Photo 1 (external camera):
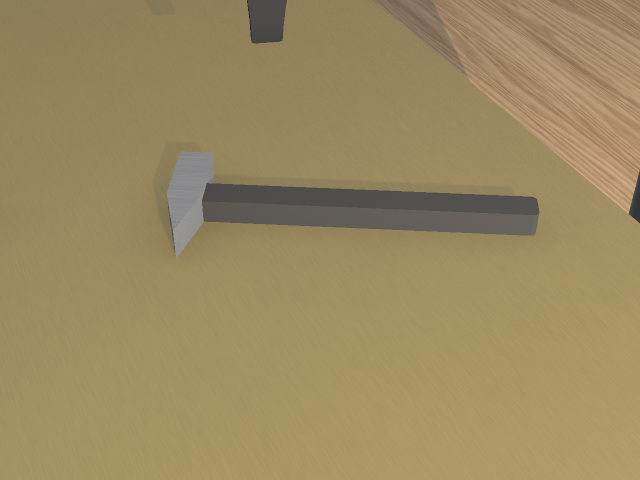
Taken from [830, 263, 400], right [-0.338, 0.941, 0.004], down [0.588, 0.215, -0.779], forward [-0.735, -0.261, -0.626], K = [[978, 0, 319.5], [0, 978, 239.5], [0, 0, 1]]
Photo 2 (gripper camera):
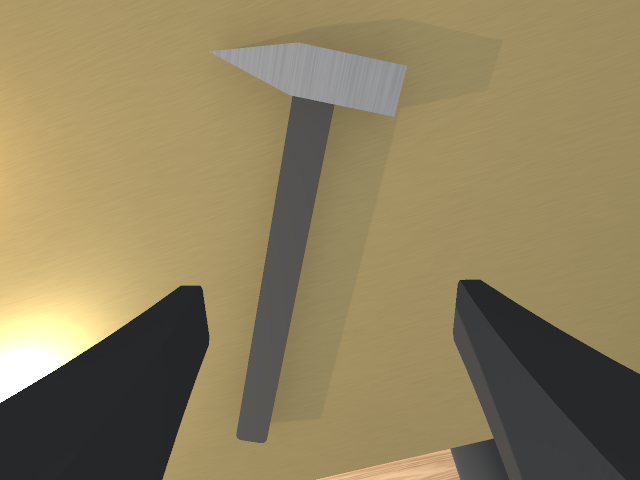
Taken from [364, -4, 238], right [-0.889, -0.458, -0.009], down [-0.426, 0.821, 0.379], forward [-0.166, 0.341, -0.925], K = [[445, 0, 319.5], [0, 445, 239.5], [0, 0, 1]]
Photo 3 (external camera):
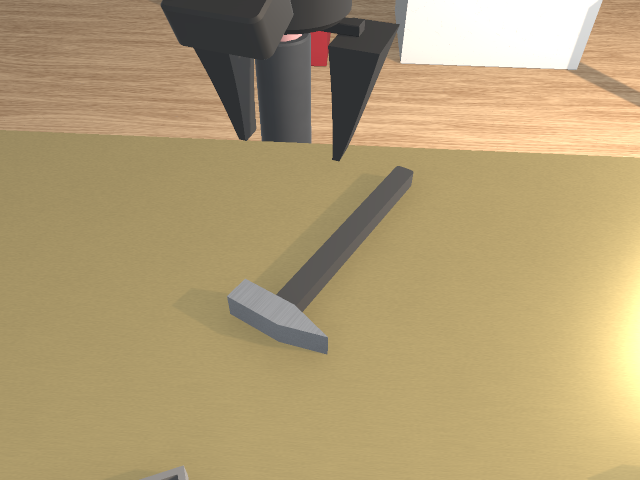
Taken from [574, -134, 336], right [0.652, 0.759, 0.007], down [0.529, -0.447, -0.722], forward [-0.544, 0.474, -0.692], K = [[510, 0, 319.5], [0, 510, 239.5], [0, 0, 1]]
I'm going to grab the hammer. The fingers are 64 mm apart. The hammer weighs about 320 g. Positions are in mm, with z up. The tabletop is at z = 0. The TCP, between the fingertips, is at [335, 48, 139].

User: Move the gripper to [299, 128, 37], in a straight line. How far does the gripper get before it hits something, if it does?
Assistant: All the way
